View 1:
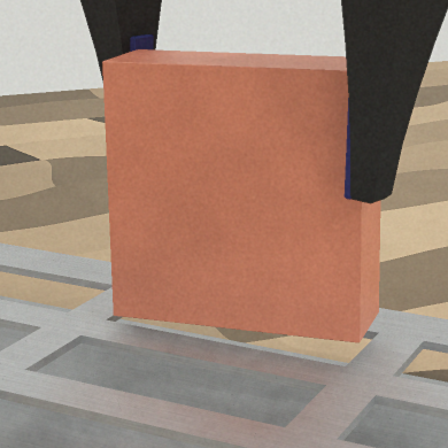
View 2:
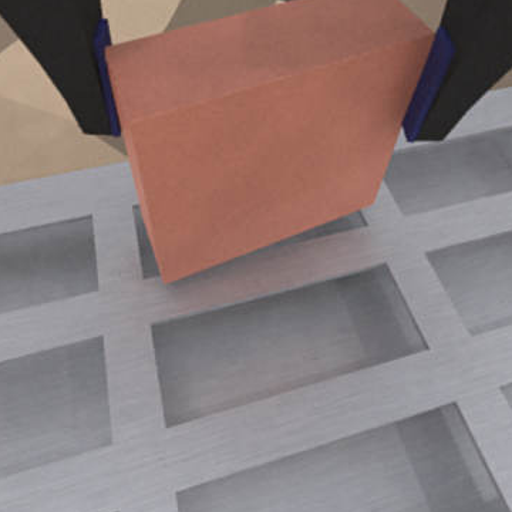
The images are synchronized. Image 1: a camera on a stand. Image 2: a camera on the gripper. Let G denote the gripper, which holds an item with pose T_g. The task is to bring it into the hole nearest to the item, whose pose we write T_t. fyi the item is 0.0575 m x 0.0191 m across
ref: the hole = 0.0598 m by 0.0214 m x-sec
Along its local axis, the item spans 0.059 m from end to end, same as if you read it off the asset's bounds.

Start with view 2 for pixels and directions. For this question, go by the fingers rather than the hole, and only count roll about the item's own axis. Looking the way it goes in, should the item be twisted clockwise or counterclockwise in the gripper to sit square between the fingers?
It should be twisted clockwise in the gripper.

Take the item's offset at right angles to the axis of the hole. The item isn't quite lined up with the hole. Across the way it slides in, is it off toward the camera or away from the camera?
toward

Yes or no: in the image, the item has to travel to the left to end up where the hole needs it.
Yes

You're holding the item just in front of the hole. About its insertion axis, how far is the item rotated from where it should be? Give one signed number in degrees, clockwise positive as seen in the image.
-7.2°
